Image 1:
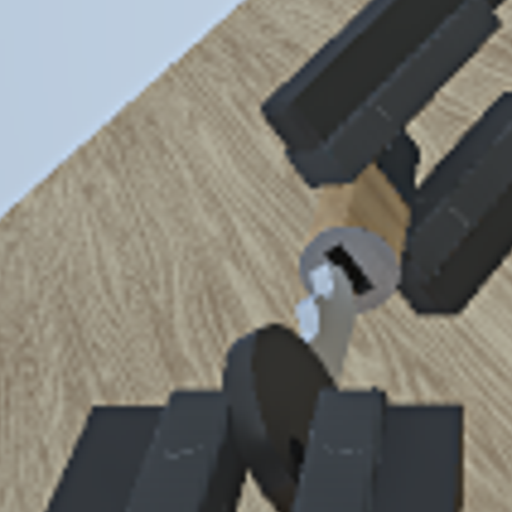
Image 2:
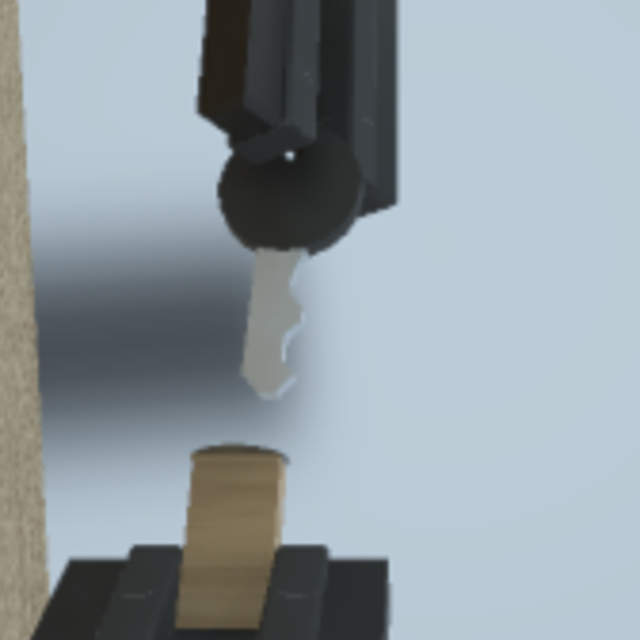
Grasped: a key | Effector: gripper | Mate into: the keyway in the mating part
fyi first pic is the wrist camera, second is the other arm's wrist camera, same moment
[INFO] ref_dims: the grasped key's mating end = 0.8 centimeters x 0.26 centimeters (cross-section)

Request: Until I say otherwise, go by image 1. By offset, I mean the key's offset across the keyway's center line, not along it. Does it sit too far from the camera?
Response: No.

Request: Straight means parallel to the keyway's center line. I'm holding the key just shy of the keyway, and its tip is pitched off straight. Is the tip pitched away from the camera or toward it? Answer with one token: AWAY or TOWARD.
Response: AWAY

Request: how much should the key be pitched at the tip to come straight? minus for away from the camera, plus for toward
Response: +3°

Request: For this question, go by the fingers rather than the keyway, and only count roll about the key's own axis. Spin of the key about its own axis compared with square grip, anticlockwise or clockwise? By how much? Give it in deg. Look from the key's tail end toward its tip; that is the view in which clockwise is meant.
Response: Anticlockwise, 28°

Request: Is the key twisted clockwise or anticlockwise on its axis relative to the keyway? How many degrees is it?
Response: Clockwise, 4°
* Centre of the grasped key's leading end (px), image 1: [336, 278]
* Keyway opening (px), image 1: [349, 270]
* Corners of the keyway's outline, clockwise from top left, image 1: [323, 253], [340, 243], [375, 287], [358, 297]
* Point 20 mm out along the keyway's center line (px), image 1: [328, 352]
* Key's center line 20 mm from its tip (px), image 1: [313, 359]
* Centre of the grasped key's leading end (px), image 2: [268, 396]
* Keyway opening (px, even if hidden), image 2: [240, 460]
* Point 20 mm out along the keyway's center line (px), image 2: [251, 329]
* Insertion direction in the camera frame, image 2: [0.00, 0.89, -0.47]
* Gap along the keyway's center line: 9 mm
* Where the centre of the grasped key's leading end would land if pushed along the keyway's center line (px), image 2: [264, 456]
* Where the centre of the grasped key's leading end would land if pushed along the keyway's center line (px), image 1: [345, 244]

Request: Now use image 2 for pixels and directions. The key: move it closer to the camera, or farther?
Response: Farther

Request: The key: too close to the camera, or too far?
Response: Too close
